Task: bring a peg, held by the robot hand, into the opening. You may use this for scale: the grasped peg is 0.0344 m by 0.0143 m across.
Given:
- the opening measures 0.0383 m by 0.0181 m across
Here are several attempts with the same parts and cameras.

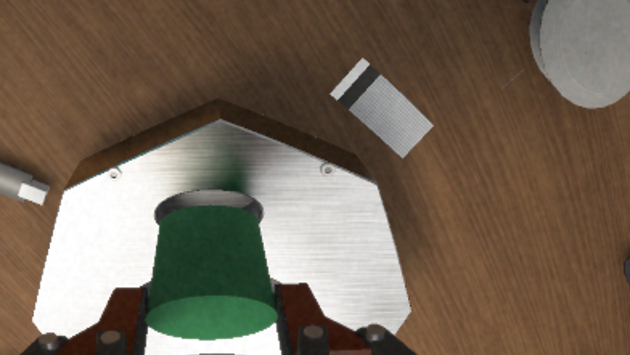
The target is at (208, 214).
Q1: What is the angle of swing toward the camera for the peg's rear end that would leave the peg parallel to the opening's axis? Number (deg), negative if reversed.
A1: 0

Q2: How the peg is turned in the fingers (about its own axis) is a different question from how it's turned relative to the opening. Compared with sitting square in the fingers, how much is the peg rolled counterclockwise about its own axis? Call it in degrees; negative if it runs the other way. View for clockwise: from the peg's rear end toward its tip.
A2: 0

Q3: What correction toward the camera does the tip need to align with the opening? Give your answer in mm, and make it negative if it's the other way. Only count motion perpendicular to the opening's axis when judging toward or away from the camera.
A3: 0.0

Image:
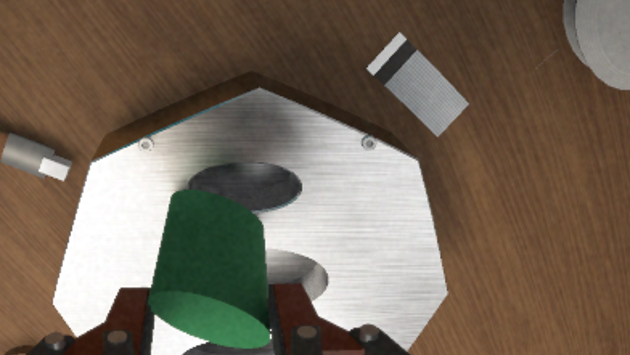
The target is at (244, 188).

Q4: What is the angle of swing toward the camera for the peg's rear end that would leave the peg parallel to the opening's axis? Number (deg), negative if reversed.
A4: 4

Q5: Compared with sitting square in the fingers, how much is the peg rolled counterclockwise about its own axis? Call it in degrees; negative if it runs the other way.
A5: -25

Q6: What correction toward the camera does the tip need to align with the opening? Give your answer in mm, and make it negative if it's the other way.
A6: 7.2

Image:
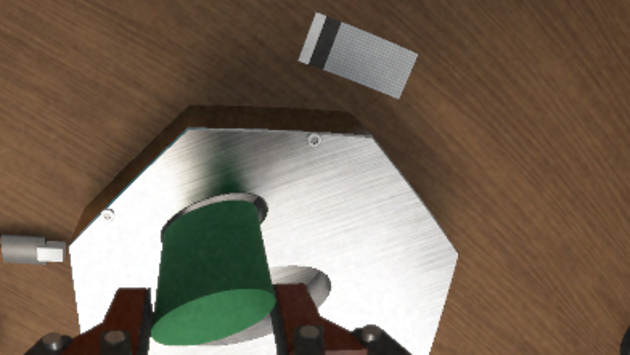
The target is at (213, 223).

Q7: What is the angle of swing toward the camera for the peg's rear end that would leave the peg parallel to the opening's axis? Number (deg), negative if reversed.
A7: 0

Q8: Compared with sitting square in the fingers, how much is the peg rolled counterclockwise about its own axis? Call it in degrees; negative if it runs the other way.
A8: 20

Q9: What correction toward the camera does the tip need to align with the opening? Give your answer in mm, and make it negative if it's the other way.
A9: -0.1

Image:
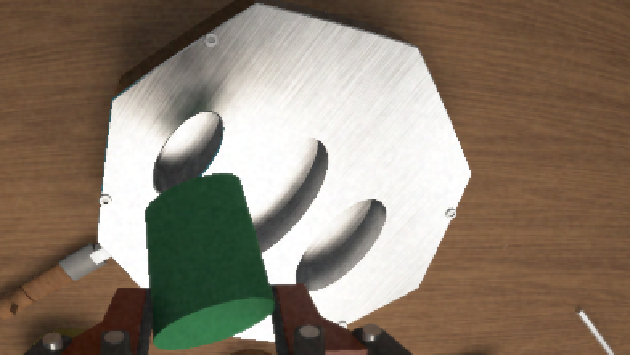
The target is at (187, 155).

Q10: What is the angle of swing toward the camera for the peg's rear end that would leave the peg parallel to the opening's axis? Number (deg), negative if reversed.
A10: 10

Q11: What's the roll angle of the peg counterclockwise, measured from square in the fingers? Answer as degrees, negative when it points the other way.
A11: 20

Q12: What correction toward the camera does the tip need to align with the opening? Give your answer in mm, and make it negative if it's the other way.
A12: 3.7

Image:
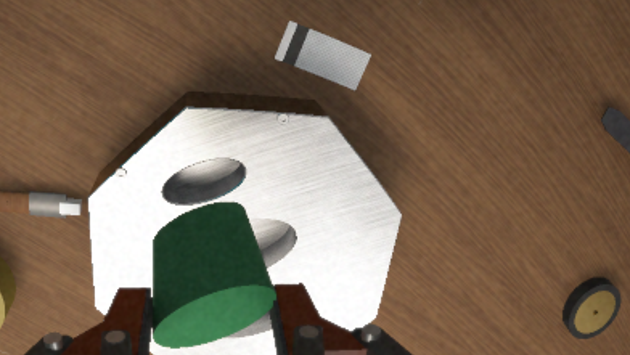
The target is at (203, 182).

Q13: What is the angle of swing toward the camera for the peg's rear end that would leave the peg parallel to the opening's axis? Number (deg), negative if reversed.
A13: -1

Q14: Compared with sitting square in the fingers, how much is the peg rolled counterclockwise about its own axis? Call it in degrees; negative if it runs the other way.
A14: 21

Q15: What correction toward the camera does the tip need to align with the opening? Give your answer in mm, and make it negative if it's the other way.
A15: -6.0

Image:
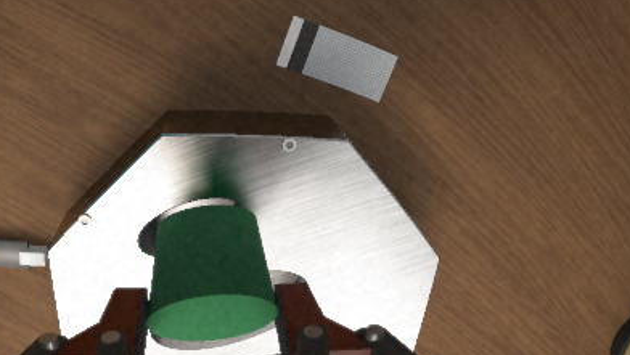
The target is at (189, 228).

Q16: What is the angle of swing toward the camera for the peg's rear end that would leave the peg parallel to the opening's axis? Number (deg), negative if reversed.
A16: 0

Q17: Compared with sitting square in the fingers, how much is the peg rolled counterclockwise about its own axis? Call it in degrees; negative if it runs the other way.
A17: 5

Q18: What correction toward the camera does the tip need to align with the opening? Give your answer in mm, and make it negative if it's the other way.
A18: -1.9

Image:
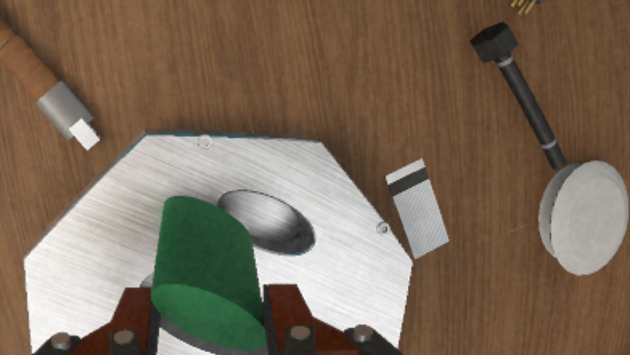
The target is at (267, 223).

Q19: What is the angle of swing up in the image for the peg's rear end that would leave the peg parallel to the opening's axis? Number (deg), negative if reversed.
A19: 13

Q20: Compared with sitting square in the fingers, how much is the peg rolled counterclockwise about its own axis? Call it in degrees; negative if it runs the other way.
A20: -32

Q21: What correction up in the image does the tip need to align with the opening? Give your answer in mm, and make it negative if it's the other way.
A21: -0.8
